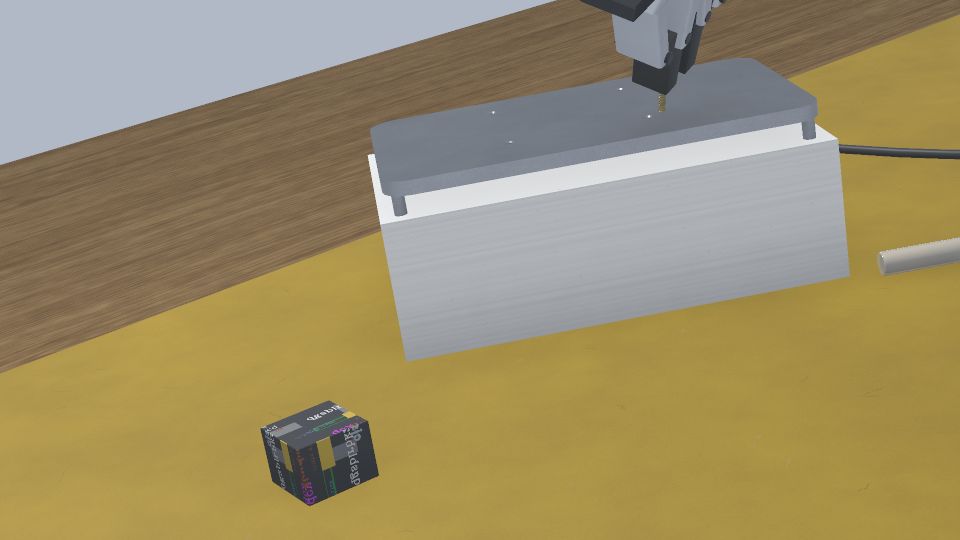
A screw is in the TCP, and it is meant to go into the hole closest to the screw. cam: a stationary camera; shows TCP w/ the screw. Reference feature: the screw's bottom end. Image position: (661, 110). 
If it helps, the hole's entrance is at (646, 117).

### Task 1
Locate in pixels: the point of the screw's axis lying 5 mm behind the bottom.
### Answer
(662, 98)
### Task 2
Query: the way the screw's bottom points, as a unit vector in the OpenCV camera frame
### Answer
[0.01, 0.90, 0.44]
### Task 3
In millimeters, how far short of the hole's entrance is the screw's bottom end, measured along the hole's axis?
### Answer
2.1 mm
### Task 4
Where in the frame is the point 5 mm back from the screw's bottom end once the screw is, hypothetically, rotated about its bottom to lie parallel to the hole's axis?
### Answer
(660, 98)
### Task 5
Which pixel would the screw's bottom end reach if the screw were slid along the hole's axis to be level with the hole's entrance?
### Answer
(662, 116)
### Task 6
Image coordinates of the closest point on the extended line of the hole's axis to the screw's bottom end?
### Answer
(646, 111)
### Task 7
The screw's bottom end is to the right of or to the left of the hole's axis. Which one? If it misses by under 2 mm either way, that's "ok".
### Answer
right
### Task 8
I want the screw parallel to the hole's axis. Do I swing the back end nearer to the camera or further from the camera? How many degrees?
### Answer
Can't tell exactly from this view: somewhere between 13 degrees nearer and 19 degrees further. A closer look or another angle would help.
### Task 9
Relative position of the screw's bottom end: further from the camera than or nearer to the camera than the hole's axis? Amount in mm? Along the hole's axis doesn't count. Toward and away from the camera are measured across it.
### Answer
nearer, 1.9 mm
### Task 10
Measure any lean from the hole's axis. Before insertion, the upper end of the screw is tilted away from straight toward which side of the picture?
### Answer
Right
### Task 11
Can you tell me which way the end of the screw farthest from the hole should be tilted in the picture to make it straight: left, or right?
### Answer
Left
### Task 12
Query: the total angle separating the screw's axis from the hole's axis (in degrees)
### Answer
11 degrees
